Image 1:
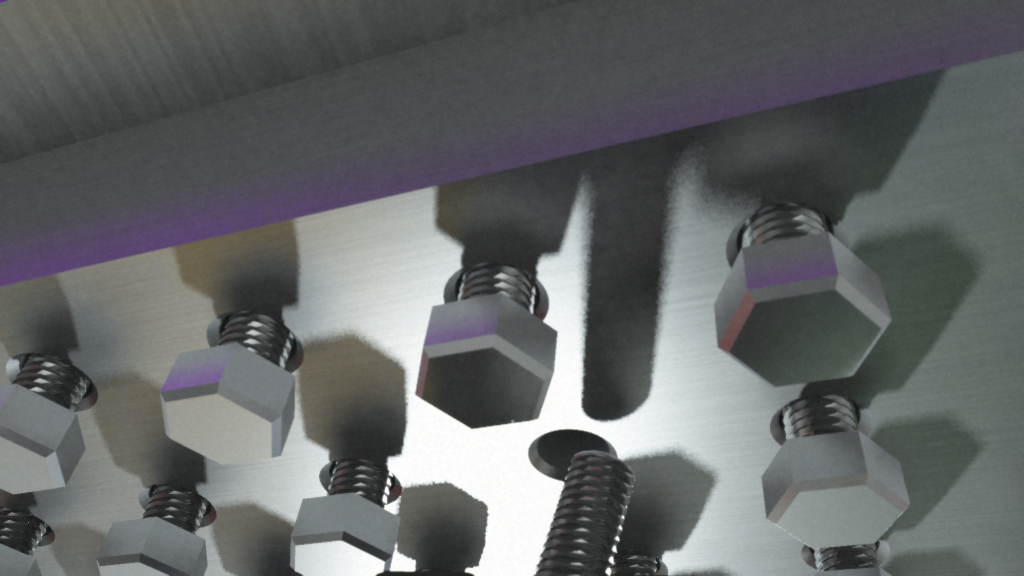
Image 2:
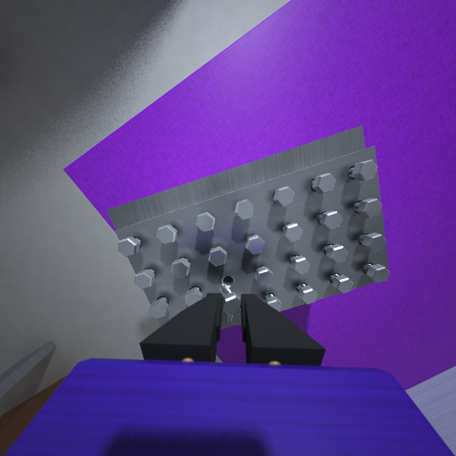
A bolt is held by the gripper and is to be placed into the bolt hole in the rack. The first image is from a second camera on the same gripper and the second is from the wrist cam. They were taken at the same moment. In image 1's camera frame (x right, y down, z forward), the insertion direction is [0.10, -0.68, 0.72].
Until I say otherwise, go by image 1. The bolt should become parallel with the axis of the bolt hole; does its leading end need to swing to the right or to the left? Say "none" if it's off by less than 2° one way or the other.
left

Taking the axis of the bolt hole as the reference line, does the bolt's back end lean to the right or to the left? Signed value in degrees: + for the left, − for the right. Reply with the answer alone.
+12.9

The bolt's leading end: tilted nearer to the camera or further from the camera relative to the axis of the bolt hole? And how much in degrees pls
nearer, 5.3°

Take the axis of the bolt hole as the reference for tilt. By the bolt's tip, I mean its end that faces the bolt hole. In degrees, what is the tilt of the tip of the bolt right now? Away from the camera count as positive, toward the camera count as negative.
-5.3°

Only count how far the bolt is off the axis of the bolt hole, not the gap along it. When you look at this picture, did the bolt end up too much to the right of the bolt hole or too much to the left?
right

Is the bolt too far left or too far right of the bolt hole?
right

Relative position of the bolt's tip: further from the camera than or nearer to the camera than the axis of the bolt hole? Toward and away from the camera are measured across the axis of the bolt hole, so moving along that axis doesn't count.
nearer
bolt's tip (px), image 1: (603, 468)
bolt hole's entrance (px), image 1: (572, 456)
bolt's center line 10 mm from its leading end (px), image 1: (580, 545)
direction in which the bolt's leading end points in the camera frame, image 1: [0.32, -0.72, 0.62]
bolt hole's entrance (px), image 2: (228, 281)
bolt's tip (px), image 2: (223, 288)
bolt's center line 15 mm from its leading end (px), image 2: (228, 297)
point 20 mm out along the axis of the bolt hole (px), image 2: (229, 295)
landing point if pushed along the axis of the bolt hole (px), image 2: (223, 285)
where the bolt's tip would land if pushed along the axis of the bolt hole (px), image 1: (604, 440)

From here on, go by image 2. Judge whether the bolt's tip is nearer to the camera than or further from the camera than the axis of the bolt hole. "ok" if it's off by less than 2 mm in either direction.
further

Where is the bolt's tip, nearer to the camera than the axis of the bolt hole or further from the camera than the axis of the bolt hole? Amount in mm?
further, 4 mm
